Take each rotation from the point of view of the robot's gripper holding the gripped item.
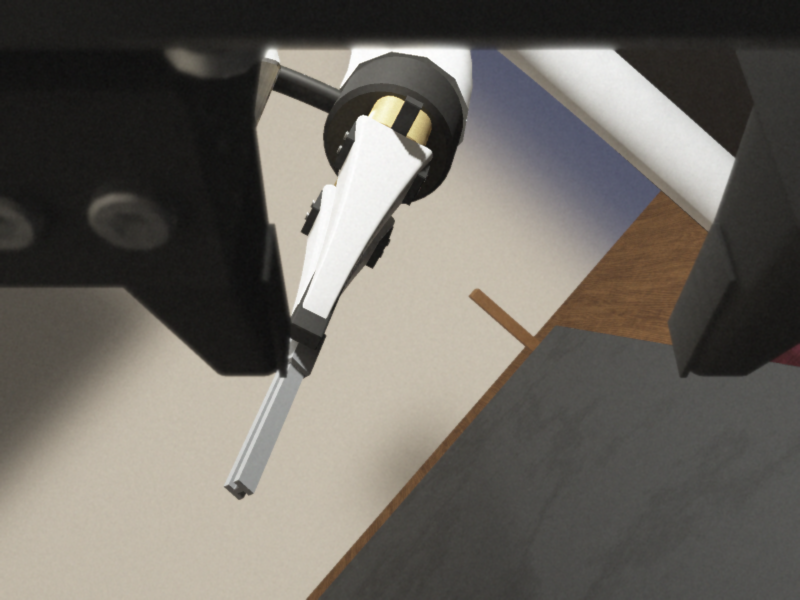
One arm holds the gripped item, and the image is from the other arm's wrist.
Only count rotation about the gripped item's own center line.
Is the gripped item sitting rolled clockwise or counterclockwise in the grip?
Counterclockwise
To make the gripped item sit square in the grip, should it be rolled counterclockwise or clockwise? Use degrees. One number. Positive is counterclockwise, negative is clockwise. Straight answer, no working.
-25.2
